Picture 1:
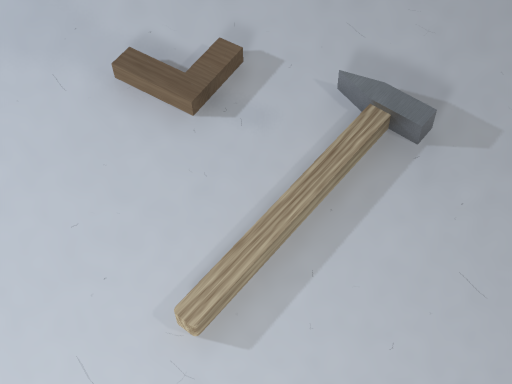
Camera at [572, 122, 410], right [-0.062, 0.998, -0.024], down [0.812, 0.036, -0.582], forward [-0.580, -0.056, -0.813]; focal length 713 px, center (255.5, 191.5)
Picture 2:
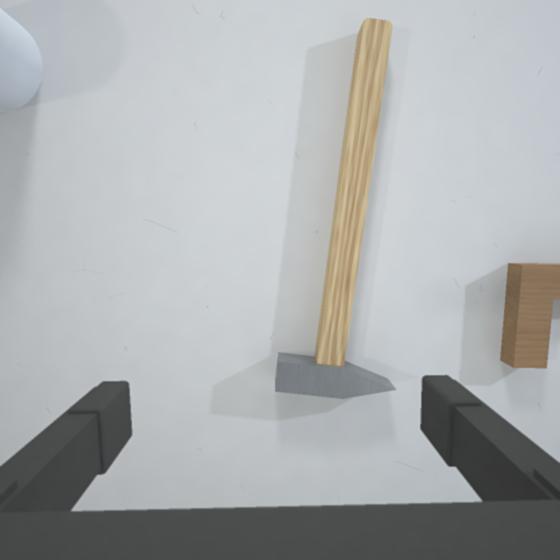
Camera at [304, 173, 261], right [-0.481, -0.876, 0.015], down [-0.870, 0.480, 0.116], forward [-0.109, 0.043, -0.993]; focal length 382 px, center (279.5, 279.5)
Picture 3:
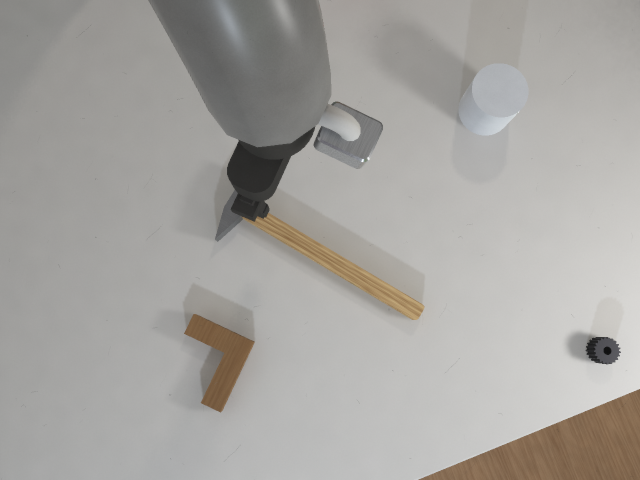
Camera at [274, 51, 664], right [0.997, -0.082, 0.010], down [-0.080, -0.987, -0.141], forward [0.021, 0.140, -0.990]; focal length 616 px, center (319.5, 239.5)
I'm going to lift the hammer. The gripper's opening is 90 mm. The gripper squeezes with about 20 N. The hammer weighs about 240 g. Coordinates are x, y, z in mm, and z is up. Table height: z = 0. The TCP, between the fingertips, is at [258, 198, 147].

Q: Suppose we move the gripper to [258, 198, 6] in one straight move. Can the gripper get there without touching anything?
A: No.
